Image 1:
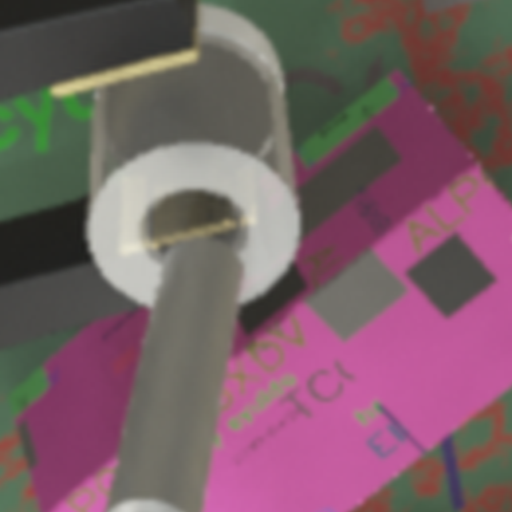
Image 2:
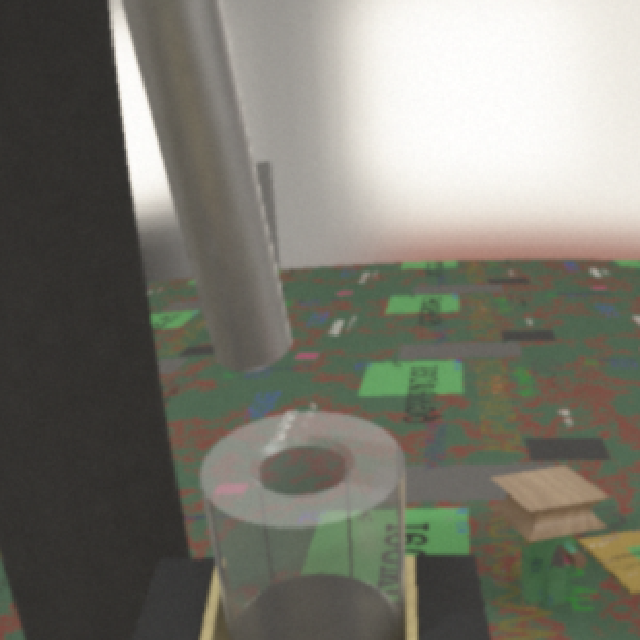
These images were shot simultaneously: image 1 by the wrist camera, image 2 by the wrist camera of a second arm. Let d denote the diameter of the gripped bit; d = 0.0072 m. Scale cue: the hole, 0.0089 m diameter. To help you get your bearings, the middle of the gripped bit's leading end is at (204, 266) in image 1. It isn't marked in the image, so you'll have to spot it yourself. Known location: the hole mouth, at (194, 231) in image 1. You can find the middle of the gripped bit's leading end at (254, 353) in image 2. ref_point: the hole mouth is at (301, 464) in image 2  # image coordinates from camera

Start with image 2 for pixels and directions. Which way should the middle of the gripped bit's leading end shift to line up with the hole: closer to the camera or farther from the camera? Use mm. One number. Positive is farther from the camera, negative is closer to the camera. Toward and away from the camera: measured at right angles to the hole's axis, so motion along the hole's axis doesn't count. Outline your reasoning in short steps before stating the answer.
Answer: Image 2: leading end at (254, 353), hole at (301, 464)
Image 1: leading end at (204, 266), hole at (194, 231)
Let g be the gap along the axis, d the offset away from image 2's camera, and s the offset to the right in image 2
s ≈ -3.4 mm
In image 2 it looks 10.7 mm out along the axis: 0.83 g + 0.56 d + 0.01 s = 10.7
In image 1 it looks 0.7 mm across the axis (right is positive): 0.92 d + 0.39 s = 0.7
Solving: g = 11.4 mm, d = 2.2 mm
Answer: -2.2
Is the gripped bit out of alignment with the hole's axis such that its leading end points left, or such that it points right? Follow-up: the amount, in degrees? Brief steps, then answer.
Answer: Leading end at (254, 353)
30 mm back along its center line: (180, 42)
If it were straight, that would be at (225, 29)
The difference has a component of 44.2 px left
At about 12.99 px/mm, that's 44.2 / 12.99 = 3.4 mm
Its rear end leans asin(3.4 / 30) = 7° that way, so its leading end points right
Answer: right, 7°
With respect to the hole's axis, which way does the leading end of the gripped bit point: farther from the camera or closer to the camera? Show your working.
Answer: If it were straight, the gripped bit would be seen about 63° from end-on
It's seen about 58° from end-on
Its rear end leans 63 - 58 = 5° closer to the camera, so its leading end points farther from the camera
Answer: farther
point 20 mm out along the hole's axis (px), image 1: (199, 361)
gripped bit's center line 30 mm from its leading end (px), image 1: (161, 477)
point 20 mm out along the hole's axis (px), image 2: (286, 274)
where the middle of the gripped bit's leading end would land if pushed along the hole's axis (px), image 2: (266, 455)
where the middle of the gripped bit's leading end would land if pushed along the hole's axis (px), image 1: (200, 196)
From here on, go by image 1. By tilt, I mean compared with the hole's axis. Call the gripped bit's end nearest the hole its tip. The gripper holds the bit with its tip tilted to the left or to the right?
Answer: The tip is tilted to the right.
